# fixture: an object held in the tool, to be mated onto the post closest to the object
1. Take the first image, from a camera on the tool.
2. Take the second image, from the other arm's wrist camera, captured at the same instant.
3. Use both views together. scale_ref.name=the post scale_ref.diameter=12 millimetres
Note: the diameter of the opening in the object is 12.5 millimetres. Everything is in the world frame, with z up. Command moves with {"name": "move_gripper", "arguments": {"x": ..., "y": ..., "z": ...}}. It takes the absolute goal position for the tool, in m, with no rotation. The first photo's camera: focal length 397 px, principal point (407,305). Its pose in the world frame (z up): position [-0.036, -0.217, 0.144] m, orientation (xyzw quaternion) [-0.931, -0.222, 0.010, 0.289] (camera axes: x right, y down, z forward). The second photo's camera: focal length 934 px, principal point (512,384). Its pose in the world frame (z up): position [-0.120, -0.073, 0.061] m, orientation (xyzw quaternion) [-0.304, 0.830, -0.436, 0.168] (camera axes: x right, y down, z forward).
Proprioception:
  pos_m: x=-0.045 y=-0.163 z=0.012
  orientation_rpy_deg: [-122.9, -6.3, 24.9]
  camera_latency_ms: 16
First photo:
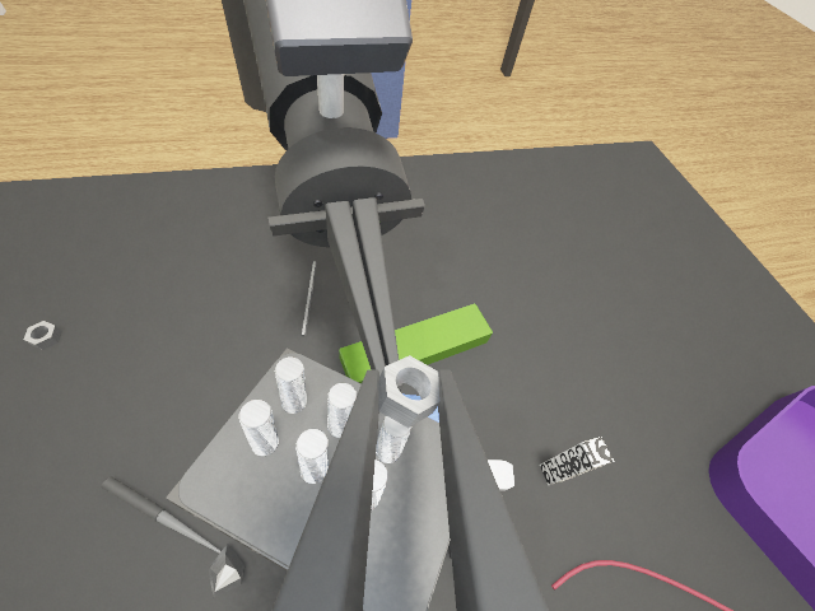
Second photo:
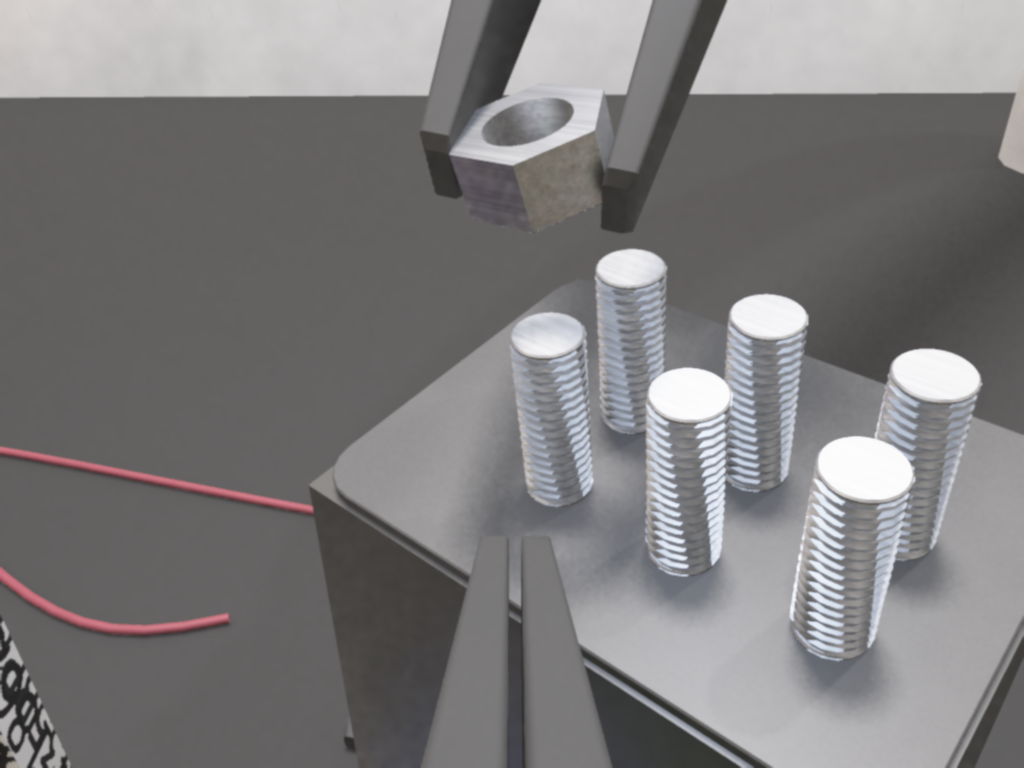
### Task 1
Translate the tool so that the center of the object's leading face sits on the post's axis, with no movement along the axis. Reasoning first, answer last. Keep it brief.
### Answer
Now at x=-0.045 y=-0.163 z=0.012
Move by x=0.001 y=0.001 z=0.000
x: -0.045 + 0.001 = -0.044
y: -0.163 + 0.001 = -0.162
z: 0.012 + 0.000 = 0.012
Final answer: {"name": "move_gripper", "arguments": {"x": -0.044, "y": -0.162, "z": 0.012}}

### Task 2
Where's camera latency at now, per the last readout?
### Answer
16 ms
